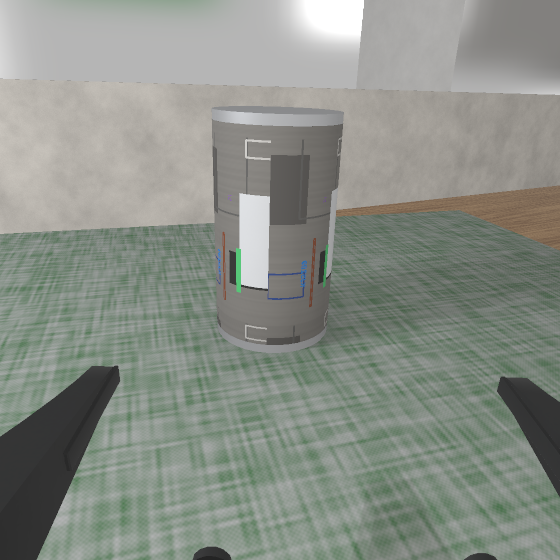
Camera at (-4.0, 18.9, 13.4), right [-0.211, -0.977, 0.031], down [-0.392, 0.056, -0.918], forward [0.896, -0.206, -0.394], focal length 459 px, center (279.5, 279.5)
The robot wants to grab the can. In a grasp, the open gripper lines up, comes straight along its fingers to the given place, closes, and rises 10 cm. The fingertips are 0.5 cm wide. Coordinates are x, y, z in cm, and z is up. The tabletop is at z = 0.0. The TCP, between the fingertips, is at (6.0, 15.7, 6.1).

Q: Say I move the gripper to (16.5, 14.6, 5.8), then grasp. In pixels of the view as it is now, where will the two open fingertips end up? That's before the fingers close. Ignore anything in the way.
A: (167, 251) and (380, 257)

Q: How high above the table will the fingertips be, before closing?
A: 5.8 cm

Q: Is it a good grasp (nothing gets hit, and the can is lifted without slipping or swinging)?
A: No
